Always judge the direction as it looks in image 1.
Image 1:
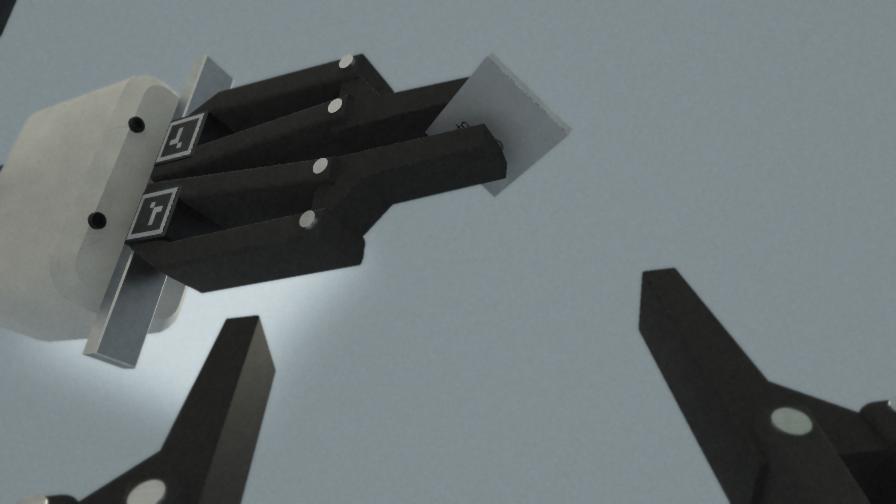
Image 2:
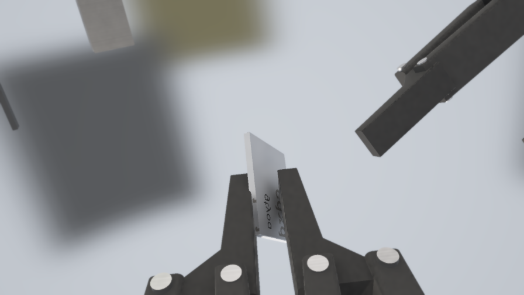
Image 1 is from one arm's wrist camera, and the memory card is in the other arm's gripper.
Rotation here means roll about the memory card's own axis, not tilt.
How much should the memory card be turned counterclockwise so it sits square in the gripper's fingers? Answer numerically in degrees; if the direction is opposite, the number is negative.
27.5
